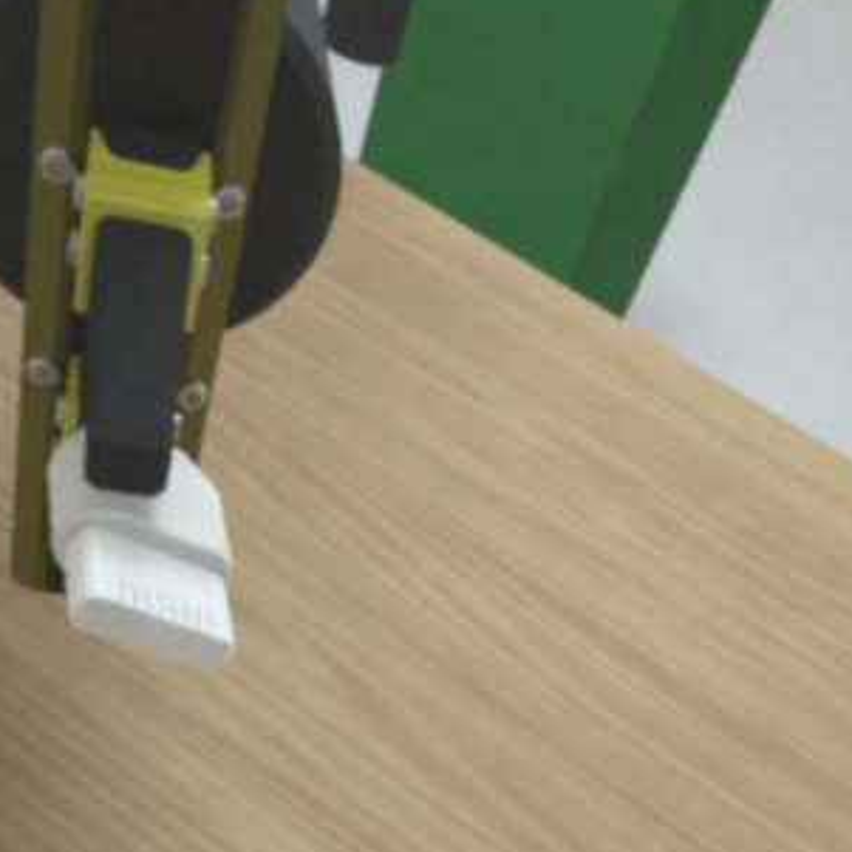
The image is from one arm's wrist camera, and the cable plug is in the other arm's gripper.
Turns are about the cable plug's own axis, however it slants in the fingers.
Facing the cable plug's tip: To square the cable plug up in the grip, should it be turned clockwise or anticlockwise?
Anticlockwise

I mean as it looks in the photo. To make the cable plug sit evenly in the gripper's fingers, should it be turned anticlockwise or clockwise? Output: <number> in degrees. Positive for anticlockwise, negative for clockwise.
+24
